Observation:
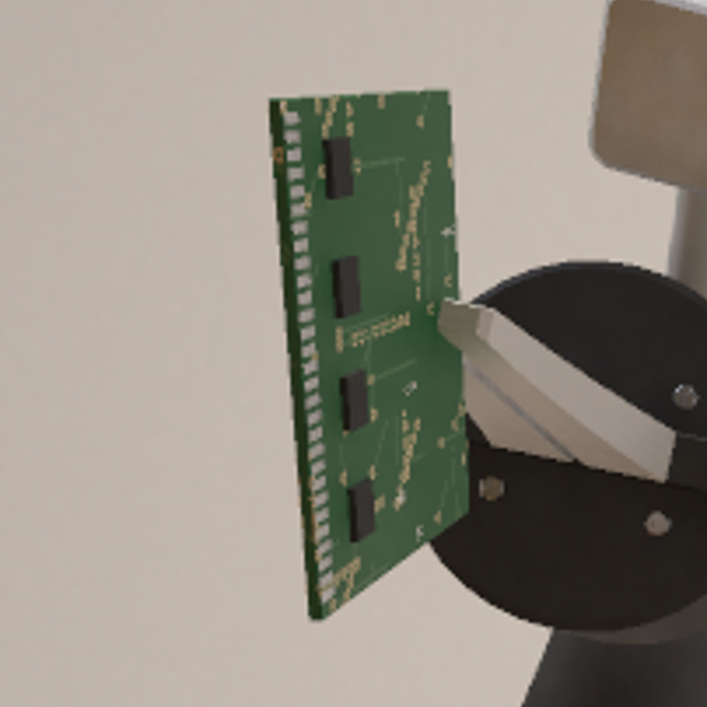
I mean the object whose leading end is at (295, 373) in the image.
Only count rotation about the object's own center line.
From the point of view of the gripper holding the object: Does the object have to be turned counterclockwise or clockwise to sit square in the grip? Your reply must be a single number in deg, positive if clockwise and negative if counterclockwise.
-8.7
